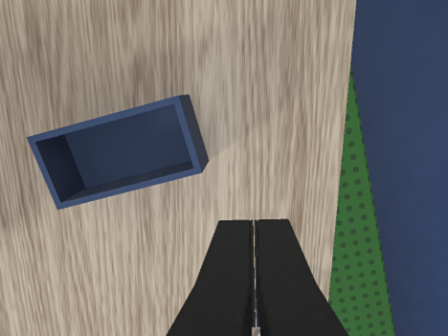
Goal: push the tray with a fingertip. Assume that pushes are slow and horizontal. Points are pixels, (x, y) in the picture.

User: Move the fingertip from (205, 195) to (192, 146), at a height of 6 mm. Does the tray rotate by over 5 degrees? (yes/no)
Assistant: yes
